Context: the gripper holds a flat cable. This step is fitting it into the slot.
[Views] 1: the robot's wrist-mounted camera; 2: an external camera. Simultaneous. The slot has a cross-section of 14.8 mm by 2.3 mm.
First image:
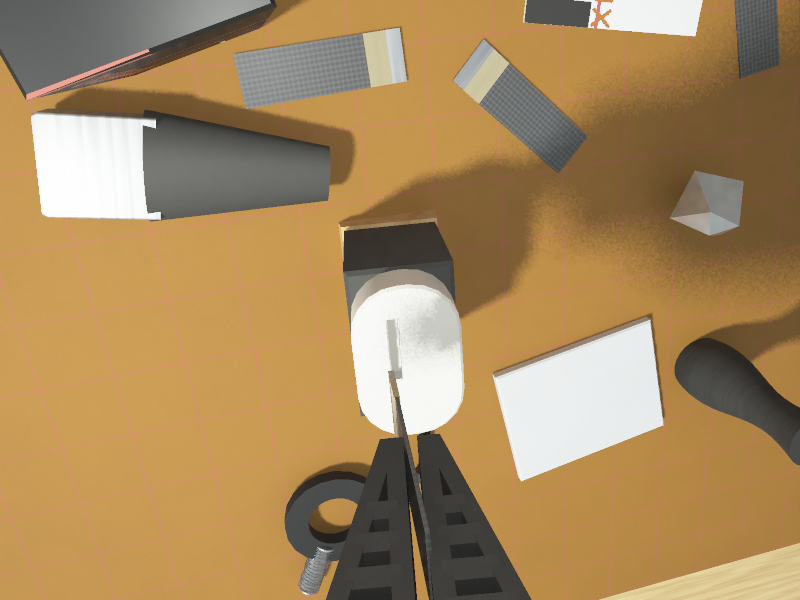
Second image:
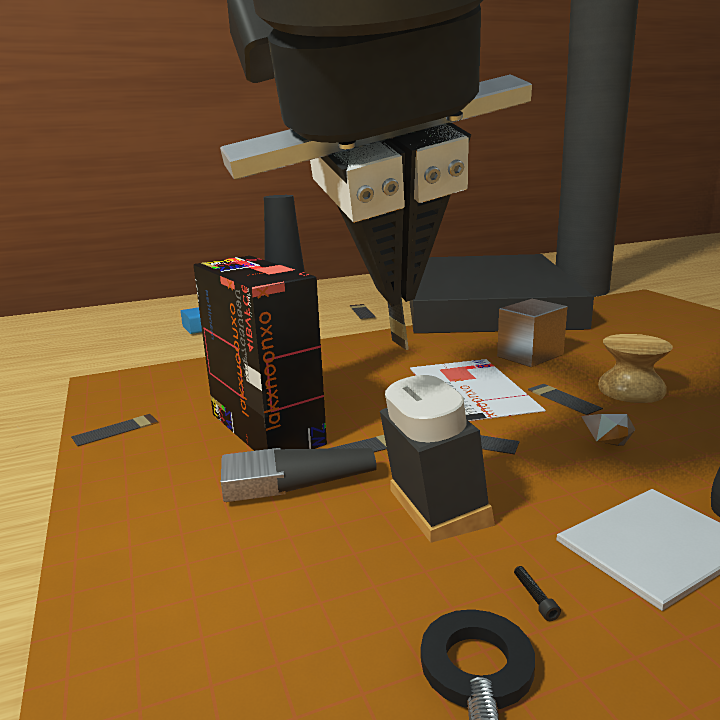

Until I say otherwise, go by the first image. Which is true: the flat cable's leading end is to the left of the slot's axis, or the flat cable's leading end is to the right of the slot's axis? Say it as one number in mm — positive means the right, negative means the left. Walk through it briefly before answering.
Leading end at x=393, y=402, slot at x=395, y=350
Gap along the axis ≈ 21.4 mm
Pushed straight in, it lands at x=387, y=351
Its miss has a component of 7.5 px to the left
Scale that way ≈ 4.52 px/mm
Offset = 7.5 / 4.52 = 1.7 mm
=> -1.7
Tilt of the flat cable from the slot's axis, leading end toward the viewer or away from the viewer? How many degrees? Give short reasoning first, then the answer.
If it were straight, the flat cable would be seen about 31° from end-on
It's seen about 30° from end-on
Its back end leans 31 - 30 = 1° toward the viewer, so its leading end points away from the viewer
=> away, 1 degree
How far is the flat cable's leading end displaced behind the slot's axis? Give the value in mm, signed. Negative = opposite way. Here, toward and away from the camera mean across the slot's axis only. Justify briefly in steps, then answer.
The first image: leading end at x=393, y=402, slot at x=395, y=350
The second image: leading end at x=400, y=344, slot at x=412, y=393
Let g be the gap along the axis, d the offset away from the first image's camera, and s the offset to the right in the first image
s ≈ -1.7 mm
In the first image it looks 9.7 mm out along the axis: 0.45 g + 0.89 d + 0.01 s = 9.7
In the second image it looks 18.8 mm out along the axis: 0.89 g - 0.42 d + 0.17 s = 18.8
Solving: g = 21.5 mm, d = 0.1 mm
=> 0.1
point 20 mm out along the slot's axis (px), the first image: x=402, y=397
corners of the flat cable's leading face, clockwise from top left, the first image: x=387, y=370, x=393, y=370, x=399, y=432, x=394, y=433
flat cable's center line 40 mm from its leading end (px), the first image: x=426, y=554
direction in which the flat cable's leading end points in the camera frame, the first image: [-0.12, -0.34, 0.93]
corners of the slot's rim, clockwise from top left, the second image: x=401, y=387, x=407, y=385, x=422, y=399, x=417, y=400
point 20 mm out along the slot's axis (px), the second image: x=404, y=346
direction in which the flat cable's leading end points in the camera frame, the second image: [0.14, 0.92, 0.36]
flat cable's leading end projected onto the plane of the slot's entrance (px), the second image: x=408, y=394
